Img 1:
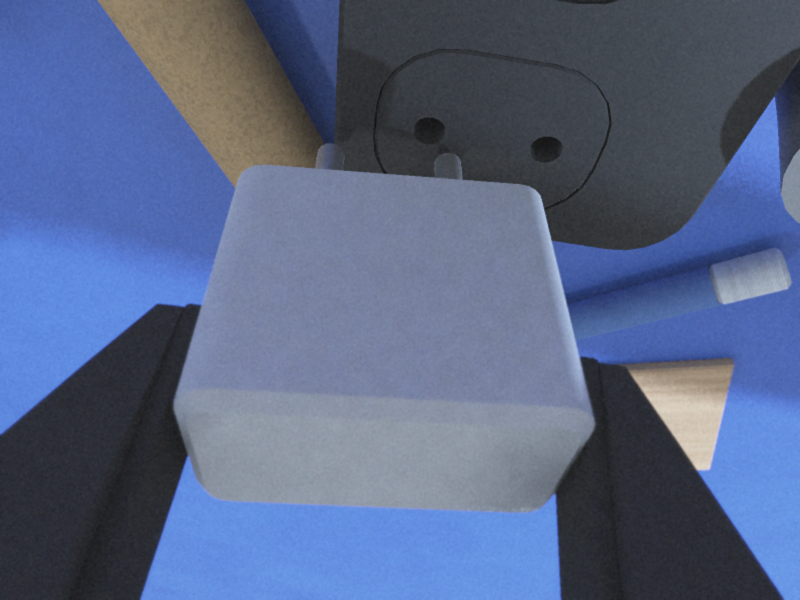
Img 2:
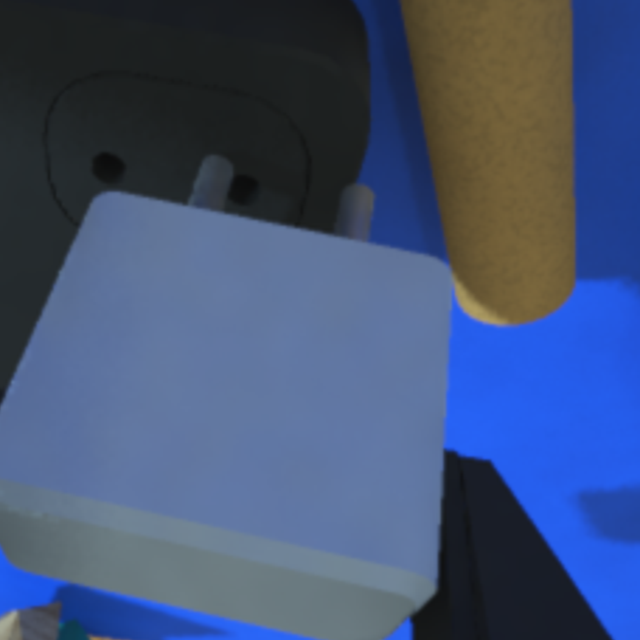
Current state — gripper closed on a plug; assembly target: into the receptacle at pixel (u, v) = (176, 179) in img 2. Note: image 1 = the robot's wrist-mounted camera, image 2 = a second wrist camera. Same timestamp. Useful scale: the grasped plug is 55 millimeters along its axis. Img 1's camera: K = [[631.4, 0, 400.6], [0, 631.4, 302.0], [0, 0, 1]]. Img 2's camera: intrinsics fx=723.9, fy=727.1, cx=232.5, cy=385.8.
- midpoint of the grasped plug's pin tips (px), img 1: (389, 157)
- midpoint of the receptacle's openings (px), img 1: (487, 140)
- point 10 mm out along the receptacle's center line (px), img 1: (486, 182)
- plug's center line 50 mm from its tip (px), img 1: (383, 423)
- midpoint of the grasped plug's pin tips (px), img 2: (287, 180)
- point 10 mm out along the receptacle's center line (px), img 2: (164, 226)
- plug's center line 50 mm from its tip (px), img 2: (204, 528)
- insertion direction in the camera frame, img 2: [0.10, -0.79, 0.61]
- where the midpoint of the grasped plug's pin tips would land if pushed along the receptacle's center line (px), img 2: (288, 169)
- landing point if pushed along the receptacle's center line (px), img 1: (391, 148)
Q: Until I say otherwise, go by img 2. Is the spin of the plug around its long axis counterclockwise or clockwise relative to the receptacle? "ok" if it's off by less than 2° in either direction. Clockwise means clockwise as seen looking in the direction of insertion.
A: ok
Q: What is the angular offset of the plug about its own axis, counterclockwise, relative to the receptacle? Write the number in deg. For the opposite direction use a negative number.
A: 1
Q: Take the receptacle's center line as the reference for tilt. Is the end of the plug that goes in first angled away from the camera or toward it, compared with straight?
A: toward
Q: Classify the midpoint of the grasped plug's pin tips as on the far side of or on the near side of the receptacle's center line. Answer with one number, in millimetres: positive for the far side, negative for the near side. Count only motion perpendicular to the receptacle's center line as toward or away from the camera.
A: -5.0
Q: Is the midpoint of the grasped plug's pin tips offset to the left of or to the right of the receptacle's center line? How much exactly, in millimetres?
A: right, 15.0 mm
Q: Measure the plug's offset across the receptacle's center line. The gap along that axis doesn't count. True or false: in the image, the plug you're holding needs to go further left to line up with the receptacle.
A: True
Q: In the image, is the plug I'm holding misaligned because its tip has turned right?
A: Yes
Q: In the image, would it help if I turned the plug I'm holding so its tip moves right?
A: No
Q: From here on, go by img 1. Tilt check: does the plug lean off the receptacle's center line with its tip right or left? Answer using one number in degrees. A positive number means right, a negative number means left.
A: -6
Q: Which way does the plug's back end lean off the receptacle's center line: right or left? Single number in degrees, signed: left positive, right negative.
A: -6
